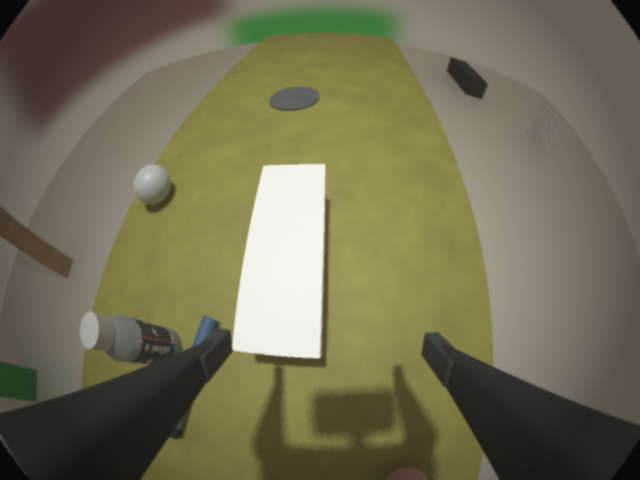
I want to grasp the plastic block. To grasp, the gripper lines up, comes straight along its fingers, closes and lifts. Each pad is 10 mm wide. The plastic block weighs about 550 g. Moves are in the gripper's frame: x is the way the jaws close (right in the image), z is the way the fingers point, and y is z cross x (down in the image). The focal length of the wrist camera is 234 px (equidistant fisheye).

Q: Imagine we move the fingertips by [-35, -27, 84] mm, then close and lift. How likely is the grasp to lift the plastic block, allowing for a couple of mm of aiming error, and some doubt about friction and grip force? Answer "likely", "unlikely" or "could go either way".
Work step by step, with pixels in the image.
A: Open fingertips: [231, 260] and [342, 263]
Their height above the table: 52 mm
Way in: clear.
The fingers overlap it by 7 mm from their tips.
Width at the pads: 62 mm
Once gripped, the pads press on it head-on.
Weight: about 550 g
Center of mass: [288, 256]
The pads can hold that.
Answer: likely

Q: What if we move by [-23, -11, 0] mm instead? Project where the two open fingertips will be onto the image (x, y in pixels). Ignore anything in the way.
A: [190, 315] and [378, 327]

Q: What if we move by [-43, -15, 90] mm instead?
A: [226, 273] and [332, 277]

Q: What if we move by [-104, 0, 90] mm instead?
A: [173, 284] and [258, 292]

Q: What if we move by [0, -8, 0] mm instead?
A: [230, 325] and [424, 329]

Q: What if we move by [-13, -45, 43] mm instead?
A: [235, 242] and [382, 244]

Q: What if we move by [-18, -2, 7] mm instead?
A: [205, 327] and [383, 336]
